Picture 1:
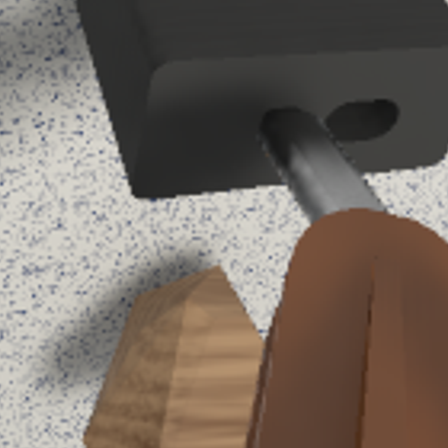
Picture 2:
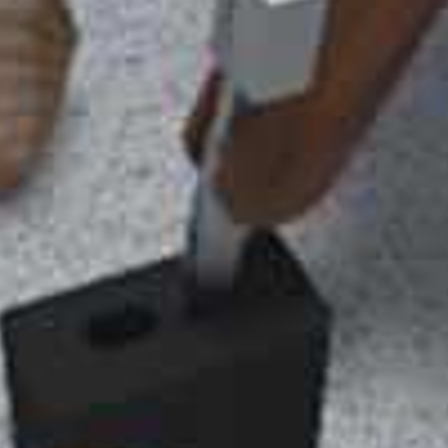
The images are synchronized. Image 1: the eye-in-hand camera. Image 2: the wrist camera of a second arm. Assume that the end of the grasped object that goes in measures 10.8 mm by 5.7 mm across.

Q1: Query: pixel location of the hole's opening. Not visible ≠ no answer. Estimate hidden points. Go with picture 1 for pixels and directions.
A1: (361, 121)
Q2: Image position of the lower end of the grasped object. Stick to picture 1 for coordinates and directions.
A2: (281, 117)
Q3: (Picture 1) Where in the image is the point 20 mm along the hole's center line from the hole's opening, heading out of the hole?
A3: (411, 209)
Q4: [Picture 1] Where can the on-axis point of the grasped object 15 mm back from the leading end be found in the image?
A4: (317, 170)
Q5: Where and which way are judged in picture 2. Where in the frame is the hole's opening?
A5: (121, 327)
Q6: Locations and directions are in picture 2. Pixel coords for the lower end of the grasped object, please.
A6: (203, 310)
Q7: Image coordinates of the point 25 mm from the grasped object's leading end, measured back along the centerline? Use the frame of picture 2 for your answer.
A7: (216, 232)
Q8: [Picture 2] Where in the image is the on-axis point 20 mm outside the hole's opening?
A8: (118, 250)
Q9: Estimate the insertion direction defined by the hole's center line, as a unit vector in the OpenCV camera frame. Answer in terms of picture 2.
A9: [0.04, 0.70, 0.71]
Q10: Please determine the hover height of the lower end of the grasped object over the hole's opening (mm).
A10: 0.5
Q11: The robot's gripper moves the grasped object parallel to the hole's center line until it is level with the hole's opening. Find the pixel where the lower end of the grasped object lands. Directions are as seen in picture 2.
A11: (203, 312)
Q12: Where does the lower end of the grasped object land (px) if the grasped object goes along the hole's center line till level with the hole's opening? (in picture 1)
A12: (280, 115)
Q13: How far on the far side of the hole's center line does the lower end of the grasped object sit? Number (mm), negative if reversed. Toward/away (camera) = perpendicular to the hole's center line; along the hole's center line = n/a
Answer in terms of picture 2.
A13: 3.3
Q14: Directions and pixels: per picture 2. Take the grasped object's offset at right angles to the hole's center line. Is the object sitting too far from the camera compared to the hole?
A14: Yes
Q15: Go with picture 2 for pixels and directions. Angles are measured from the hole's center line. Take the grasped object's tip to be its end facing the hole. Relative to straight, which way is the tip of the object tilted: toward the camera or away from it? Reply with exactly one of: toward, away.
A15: away
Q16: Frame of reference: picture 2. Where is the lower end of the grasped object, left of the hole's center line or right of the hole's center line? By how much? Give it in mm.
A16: 15.0 mm right
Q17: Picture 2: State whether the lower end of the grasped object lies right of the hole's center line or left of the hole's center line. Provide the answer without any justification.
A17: Right
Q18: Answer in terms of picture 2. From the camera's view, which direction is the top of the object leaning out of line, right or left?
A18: Right
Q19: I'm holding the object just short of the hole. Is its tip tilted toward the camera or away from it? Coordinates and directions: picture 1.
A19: Away from the camera.
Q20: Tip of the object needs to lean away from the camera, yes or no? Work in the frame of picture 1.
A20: No
